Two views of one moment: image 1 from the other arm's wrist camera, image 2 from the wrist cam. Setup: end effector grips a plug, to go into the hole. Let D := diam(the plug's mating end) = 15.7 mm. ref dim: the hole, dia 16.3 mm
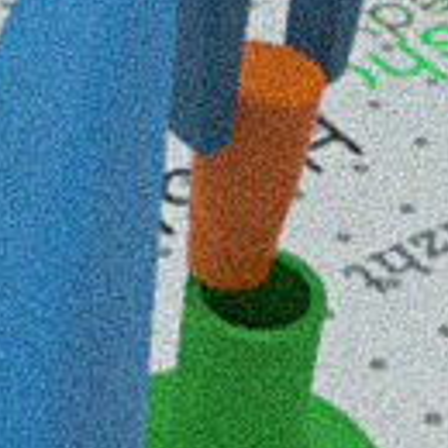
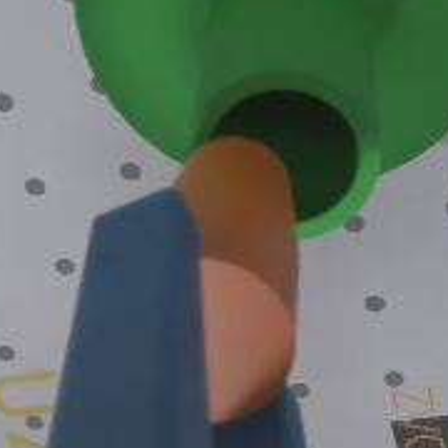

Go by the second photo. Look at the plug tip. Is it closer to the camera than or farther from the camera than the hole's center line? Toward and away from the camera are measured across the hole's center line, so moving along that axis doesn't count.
Farther

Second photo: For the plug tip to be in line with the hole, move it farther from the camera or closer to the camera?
Closer

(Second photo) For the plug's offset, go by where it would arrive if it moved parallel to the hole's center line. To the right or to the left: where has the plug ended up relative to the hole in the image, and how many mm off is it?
To the left, 5 mm

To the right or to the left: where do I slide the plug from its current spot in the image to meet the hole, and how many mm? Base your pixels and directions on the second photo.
To the right, 5 mm

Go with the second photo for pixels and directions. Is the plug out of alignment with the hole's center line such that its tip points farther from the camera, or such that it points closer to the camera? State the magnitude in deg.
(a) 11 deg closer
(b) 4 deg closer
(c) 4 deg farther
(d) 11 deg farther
c

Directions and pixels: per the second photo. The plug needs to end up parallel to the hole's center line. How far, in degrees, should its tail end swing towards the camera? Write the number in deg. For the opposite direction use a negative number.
-4

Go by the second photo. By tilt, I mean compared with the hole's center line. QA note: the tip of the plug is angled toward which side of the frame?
Right

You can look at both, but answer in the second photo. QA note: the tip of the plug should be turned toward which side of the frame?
Left
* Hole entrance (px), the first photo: [256, 291]
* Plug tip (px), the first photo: [226, 263]
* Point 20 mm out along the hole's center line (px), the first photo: [272, 184]
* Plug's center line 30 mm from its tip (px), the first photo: [261, 91]
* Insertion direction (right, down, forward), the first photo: [-0.11, 0.80, 0.60]
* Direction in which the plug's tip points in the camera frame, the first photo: [-0.16, 0.82, 0.54]
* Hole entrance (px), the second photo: [282, 158]
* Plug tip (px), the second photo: [234, 188]
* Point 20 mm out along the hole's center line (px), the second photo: [277, 254]
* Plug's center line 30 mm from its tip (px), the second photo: [205, 325]
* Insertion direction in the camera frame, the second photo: [0.11, -0.48, 0.87]
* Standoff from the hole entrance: 2 mm
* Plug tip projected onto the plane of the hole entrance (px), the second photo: [234, 181]
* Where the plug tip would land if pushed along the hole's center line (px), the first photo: [225, 271]
